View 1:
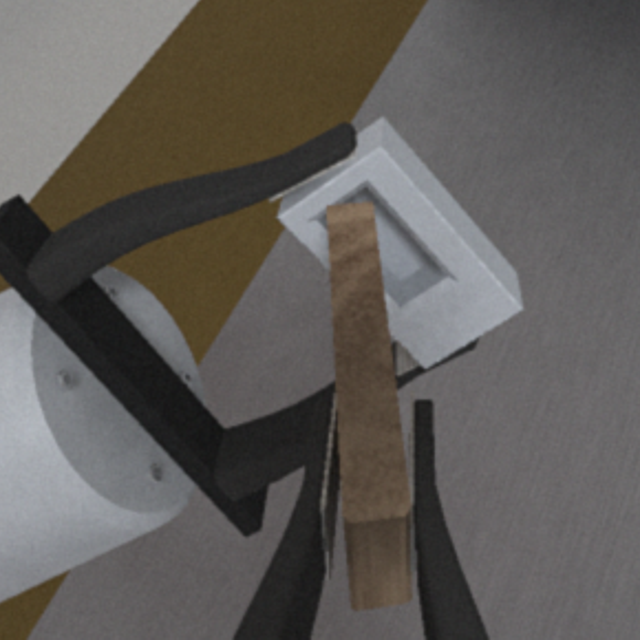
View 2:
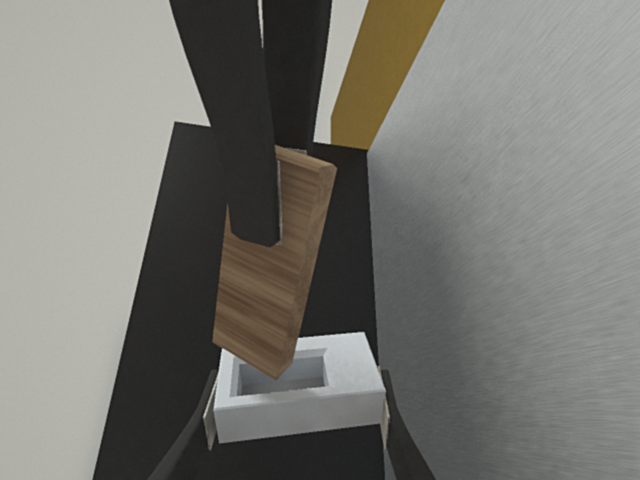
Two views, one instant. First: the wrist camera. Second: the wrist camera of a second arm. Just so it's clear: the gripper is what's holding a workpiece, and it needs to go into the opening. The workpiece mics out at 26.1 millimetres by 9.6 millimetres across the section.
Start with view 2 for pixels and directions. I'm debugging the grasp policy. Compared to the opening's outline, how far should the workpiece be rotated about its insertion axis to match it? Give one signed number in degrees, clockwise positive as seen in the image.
-37°

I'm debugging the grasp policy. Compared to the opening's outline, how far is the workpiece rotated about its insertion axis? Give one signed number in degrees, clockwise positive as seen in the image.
37°

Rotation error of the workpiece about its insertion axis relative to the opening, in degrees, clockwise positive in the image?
+37

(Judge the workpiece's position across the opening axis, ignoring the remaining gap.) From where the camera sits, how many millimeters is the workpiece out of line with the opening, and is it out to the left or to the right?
10 mm, to the left

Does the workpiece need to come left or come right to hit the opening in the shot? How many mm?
Right, 10 mm

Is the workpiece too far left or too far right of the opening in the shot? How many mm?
Left, 10 mm

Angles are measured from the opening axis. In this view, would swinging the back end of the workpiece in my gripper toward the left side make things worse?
No

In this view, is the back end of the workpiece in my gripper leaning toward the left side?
No

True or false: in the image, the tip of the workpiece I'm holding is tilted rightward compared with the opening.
False
